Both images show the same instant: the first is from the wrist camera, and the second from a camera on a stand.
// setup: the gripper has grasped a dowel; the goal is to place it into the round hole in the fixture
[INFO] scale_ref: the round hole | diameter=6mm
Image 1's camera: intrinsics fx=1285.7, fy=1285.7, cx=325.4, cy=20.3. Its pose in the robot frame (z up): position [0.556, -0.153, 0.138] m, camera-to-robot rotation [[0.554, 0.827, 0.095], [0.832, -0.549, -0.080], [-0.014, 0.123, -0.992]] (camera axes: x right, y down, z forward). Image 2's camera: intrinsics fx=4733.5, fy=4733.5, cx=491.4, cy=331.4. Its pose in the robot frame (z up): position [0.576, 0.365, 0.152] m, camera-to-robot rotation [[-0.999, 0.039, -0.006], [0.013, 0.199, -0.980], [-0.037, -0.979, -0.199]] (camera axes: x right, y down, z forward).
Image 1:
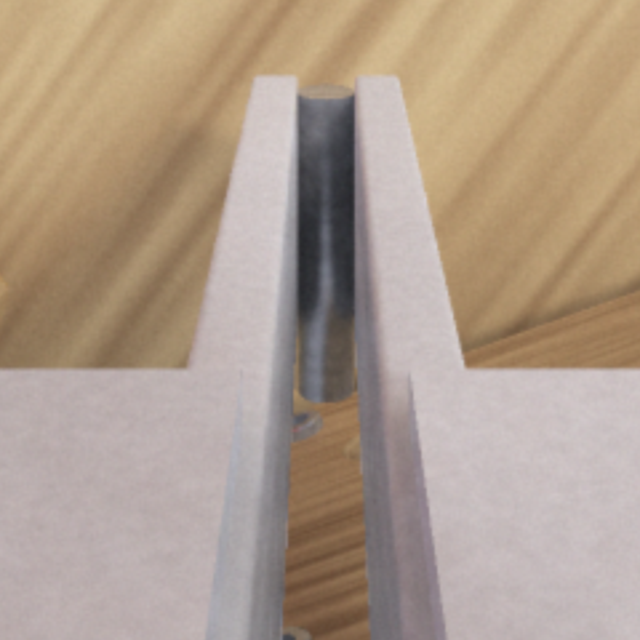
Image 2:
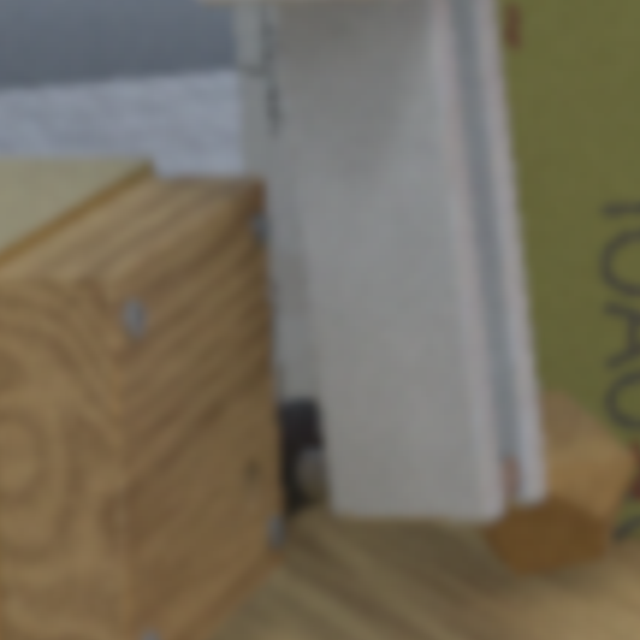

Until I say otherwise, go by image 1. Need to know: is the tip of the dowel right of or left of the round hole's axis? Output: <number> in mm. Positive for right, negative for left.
-2.2
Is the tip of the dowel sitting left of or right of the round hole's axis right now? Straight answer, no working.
Left
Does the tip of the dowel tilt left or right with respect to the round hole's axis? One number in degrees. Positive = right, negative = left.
-20
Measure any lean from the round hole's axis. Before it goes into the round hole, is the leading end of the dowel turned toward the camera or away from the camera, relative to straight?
away
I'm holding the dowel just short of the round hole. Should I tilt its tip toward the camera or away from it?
Toward the camera.
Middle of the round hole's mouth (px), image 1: (372, 442)
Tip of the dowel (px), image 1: (325, 389)
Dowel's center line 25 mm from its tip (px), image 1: (325, 126)
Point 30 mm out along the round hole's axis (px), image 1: (257, 146)
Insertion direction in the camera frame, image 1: [0.35, 0.93, 0.11]
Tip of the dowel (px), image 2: (311, 471)
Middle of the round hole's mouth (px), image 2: (252, 484)
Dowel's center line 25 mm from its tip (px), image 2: (487, 476)
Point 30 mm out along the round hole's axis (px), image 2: (500, 487)
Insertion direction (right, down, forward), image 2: [-0.98, -0.01, 0.21]
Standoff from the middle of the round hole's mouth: 6.7 mm
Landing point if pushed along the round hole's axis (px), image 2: (256, 470)
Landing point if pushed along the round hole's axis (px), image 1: (351, 454)
